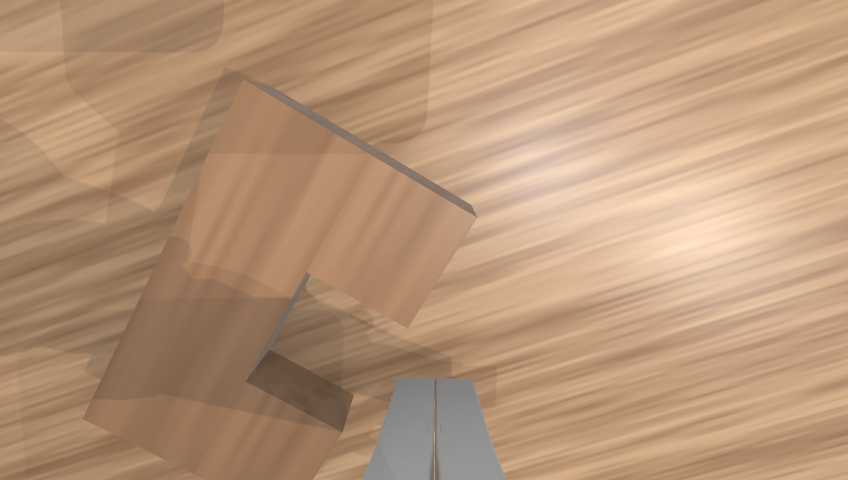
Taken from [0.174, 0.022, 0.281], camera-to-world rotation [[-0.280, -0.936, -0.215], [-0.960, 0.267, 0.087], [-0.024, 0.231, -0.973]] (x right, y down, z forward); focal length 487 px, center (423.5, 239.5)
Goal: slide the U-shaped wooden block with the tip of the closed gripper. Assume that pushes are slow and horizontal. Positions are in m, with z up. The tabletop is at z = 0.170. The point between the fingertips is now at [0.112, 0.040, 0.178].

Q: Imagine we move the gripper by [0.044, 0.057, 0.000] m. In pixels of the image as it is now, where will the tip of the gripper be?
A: [137, 294]

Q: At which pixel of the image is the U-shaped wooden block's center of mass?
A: [268, 305]

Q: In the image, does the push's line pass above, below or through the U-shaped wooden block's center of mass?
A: Below it

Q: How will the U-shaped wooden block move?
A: It slides, and turns clockwise by about 35° (seen from above).
